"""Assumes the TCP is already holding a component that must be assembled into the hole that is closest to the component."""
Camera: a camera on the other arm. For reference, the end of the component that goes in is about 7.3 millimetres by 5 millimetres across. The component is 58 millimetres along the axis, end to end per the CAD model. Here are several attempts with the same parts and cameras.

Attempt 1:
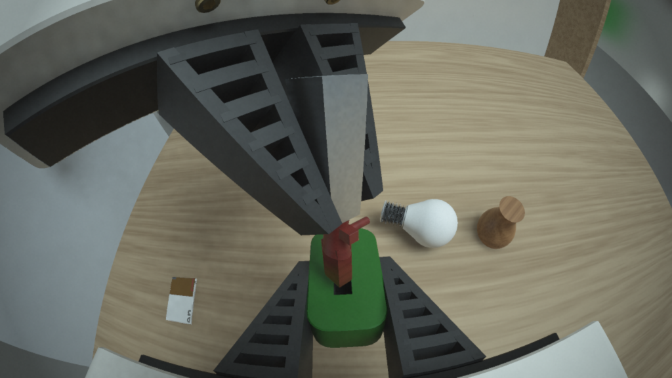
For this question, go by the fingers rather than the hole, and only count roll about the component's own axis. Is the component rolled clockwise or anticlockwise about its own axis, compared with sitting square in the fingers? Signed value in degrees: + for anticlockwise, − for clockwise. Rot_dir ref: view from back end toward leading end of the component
-8

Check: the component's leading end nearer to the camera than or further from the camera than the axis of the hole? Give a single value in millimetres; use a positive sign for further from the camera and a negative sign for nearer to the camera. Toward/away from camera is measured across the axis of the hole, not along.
-0.6

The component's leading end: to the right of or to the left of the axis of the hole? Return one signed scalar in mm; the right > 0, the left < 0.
-1.2
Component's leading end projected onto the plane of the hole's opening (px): (339, 285)
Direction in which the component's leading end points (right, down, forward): [0.05, 0.90, 0.43]

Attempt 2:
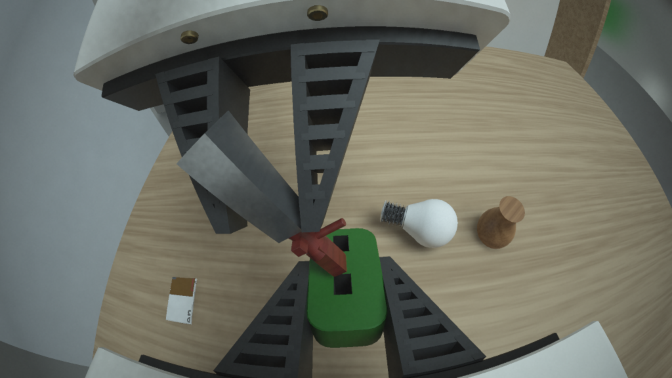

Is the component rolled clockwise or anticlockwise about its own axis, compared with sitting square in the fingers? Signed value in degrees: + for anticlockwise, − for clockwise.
0

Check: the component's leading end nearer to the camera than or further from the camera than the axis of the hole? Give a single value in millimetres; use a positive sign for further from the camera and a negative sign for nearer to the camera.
5.4

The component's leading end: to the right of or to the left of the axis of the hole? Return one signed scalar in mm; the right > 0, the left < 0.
-0.2
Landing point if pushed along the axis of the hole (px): (341, 270)
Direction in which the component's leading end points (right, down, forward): [0.57, 0.66, 0.48]

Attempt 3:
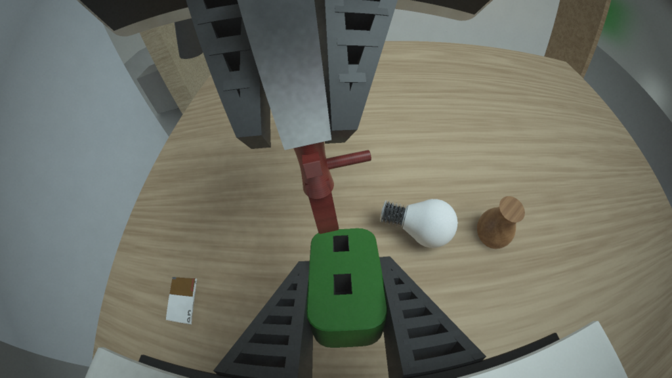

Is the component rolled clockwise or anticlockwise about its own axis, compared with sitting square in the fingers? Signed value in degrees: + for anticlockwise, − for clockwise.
0

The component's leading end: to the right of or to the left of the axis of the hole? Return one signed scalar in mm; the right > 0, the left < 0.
-2.7
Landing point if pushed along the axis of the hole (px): (334, 284)
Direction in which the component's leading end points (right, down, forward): [0.15, 0.80, 0.57]

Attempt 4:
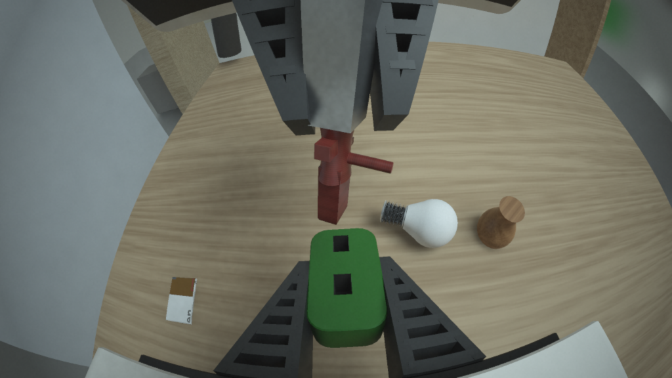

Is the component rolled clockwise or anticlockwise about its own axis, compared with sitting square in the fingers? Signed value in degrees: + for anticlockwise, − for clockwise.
-22

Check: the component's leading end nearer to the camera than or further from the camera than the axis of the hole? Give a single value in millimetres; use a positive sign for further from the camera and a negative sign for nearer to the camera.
1.3

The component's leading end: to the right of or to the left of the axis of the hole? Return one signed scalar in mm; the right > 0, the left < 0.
-1.2
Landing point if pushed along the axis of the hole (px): (338, 281)
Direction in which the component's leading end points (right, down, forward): [-0.05, 0.83, 0.55]
